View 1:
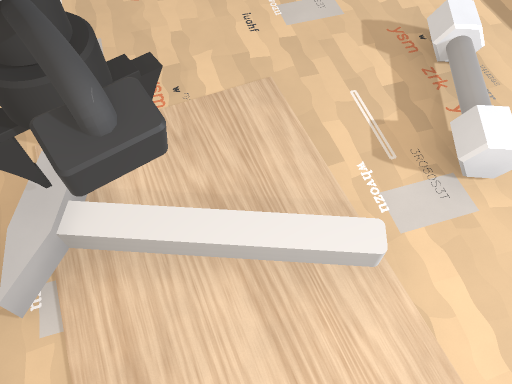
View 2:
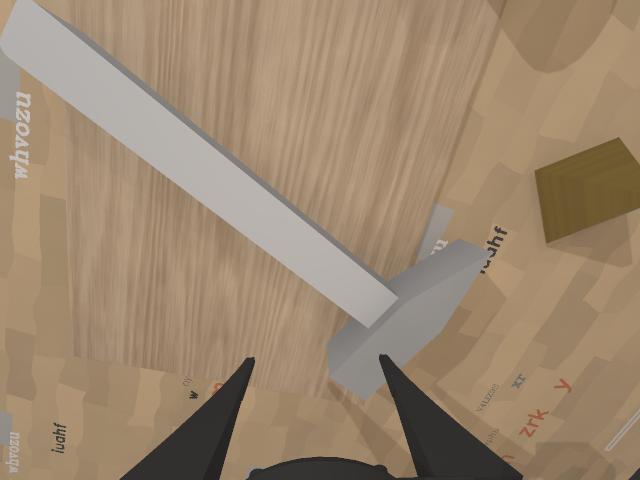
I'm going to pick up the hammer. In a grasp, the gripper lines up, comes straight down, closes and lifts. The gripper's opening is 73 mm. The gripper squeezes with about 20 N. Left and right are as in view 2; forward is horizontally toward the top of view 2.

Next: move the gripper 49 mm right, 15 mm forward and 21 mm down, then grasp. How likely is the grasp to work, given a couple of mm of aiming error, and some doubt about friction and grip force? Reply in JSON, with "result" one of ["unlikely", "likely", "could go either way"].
{"result": "could go either way"}

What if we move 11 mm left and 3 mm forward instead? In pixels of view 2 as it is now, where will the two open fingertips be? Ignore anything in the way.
(234, 356) and (359, 353)

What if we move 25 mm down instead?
(263, 332) and (369, 330)
